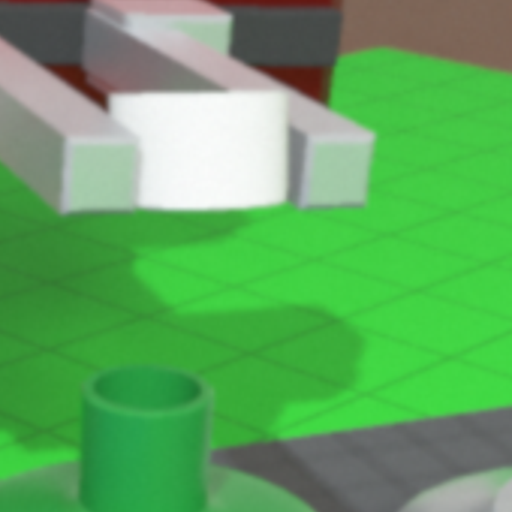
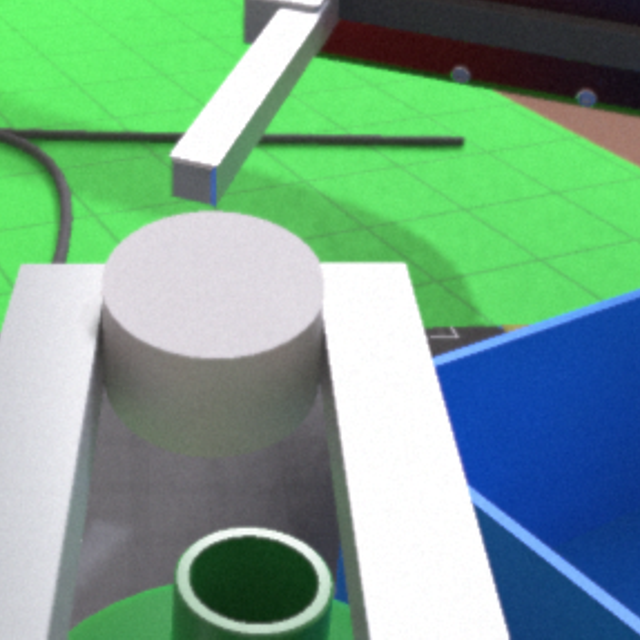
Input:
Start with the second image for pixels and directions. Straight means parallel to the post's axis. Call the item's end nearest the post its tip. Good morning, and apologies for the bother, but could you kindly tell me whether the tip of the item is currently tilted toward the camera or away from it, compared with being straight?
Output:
Away
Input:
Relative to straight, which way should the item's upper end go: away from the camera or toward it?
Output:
Its upper end should go away from the camera.
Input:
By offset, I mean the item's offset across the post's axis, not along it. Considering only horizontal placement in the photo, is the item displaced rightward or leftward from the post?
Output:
It's displaced leftward.
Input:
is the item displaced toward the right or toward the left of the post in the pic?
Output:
toward the left
